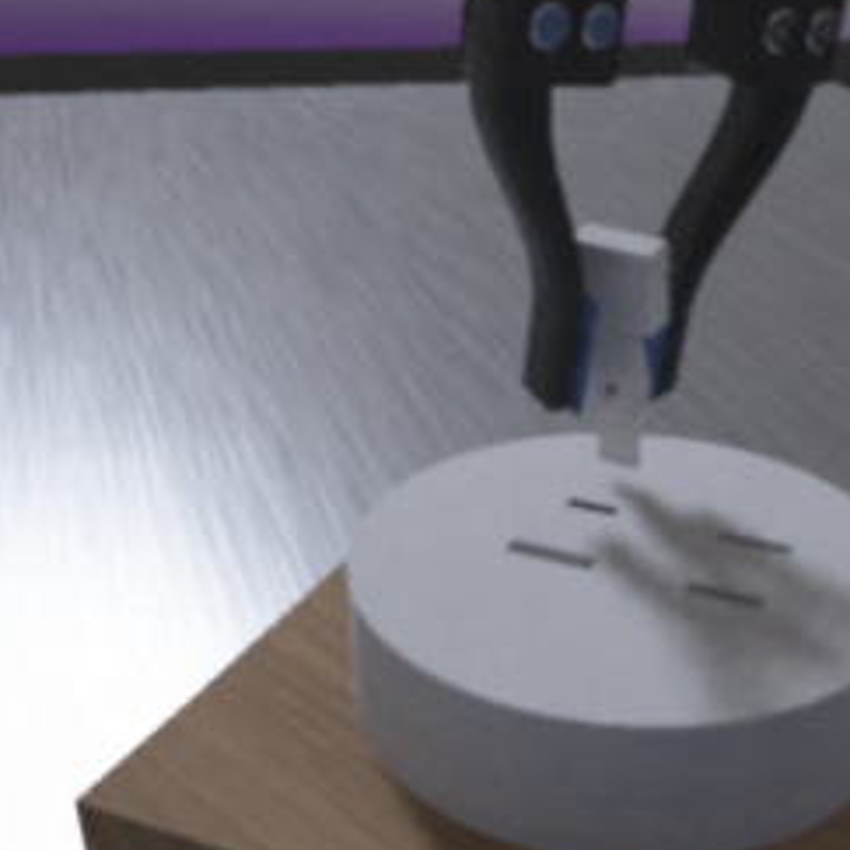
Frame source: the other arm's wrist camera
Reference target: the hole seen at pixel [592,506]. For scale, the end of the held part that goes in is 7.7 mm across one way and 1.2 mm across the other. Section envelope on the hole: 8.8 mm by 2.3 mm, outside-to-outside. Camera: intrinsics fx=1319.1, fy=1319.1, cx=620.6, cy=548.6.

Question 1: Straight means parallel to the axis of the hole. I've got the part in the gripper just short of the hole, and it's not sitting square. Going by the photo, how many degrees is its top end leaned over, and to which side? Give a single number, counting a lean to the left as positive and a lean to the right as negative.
3.2°
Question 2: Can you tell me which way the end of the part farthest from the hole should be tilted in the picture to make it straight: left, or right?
Right
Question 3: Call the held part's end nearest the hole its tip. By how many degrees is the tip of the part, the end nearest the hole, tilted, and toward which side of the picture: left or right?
3.2° to the right
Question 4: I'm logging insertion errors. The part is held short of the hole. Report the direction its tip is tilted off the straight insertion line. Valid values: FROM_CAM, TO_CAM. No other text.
FROM_CAM
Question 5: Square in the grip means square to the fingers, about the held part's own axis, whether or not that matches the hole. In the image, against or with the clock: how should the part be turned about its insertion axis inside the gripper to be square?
with the clock
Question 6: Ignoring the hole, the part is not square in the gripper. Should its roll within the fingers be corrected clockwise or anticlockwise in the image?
Clockwise
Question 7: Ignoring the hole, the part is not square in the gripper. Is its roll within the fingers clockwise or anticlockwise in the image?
Anticlockwise
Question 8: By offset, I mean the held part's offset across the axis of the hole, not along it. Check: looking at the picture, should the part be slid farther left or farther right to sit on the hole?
Farther left
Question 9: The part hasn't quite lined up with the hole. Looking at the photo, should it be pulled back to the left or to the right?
It should be pulled back to the left.
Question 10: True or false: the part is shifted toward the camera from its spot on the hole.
False
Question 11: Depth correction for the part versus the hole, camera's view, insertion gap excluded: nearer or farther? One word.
nearer
